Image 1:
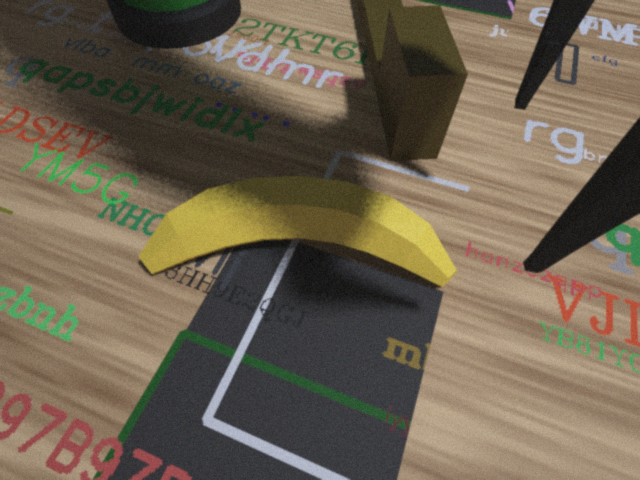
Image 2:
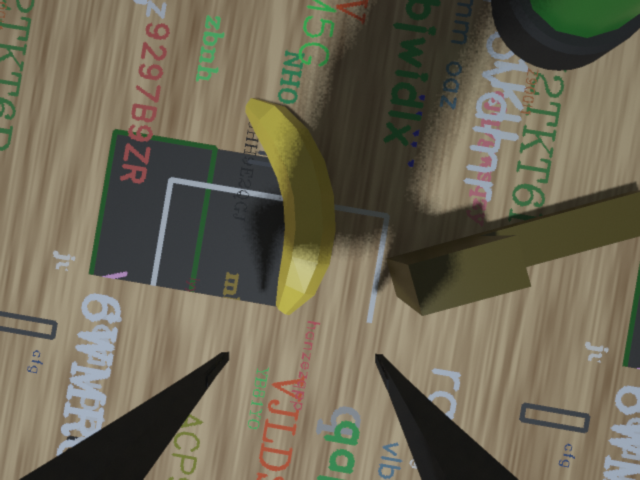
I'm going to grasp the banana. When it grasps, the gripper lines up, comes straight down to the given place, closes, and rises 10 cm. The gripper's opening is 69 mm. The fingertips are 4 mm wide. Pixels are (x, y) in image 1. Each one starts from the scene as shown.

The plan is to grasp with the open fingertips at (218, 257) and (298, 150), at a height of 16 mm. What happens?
It slips out of the fingers as they lift.

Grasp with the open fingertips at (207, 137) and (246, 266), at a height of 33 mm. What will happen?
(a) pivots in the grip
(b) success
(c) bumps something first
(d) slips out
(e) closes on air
e

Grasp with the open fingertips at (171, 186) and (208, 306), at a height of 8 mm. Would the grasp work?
Yes
